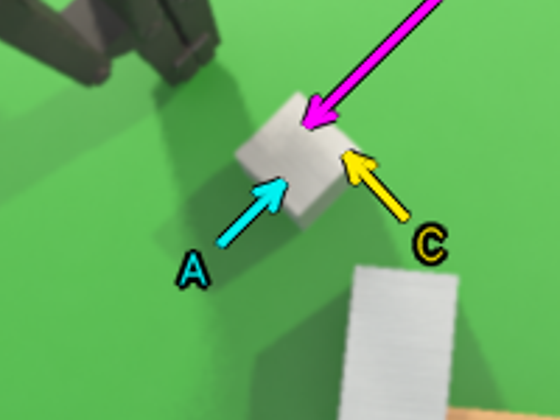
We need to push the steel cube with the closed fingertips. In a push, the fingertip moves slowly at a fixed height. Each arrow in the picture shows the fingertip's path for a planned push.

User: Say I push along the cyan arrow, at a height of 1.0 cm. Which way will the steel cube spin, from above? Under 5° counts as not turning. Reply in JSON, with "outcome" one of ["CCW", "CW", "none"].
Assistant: {"outcome": "none"}
